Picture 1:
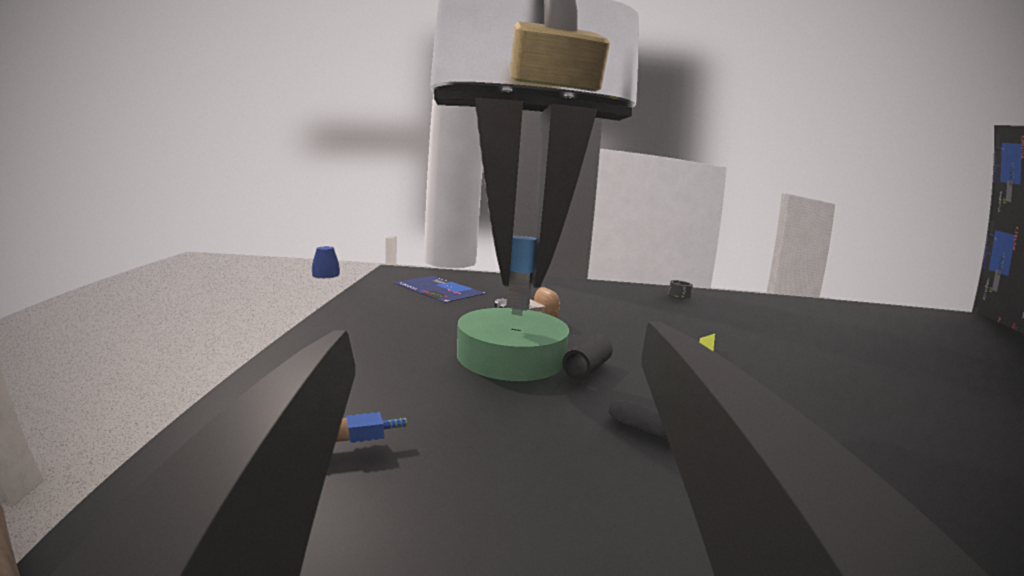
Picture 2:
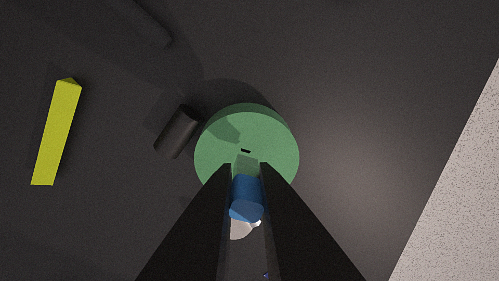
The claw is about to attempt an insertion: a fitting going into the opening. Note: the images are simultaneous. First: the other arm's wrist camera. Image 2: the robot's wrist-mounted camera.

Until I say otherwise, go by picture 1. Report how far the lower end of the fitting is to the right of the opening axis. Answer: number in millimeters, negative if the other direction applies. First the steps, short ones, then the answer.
Tip at [517, 314], opening at [515, 329]
Gap along the axis ≈ 10.1 mm
Pushed straight in, it lands at [516, 329]
Its miss has a component of 0.0 px right
Scale that way ≈ 1.56 px/mm
Offset = 0.0 / 1.56 = 0.0 mm
Final answer: 0.0
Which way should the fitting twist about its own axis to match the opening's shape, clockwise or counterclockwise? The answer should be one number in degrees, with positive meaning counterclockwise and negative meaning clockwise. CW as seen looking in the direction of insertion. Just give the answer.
0
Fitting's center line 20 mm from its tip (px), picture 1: [519, 284]
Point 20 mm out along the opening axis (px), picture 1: [518, 300]
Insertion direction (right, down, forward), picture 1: [-0.07, 0.97, 0.25]
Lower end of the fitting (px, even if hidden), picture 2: [245, 158]
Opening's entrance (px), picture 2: [245, 151]
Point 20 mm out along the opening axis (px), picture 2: [246, 166]
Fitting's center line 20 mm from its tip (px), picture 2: [245, 175]
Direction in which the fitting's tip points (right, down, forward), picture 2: [-0.02, -0.41, 0.91]
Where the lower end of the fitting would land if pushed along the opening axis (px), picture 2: [245, 151]
